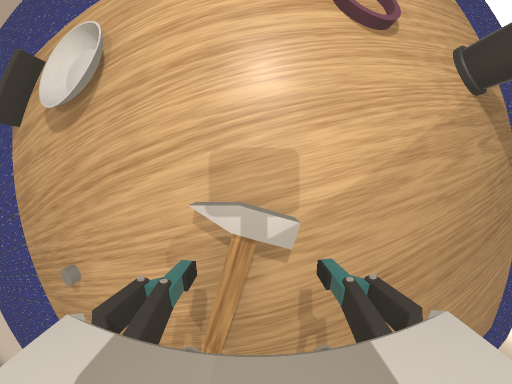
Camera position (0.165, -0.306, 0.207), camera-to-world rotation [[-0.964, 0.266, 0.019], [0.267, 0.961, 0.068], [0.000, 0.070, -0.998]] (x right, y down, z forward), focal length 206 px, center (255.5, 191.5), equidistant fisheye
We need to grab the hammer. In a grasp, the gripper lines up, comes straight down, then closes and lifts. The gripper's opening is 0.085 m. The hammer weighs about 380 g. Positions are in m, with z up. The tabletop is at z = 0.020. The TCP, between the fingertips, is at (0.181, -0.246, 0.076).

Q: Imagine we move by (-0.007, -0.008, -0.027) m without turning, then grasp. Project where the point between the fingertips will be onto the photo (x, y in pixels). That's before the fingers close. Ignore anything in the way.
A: (262, 244)

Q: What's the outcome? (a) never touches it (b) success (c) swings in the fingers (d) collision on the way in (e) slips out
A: a

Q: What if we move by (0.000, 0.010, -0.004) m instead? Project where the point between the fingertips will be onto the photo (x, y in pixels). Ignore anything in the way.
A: (260, 279)

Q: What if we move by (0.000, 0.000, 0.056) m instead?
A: (257, 321)

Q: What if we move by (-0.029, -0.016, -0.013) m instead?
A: (289, 232)
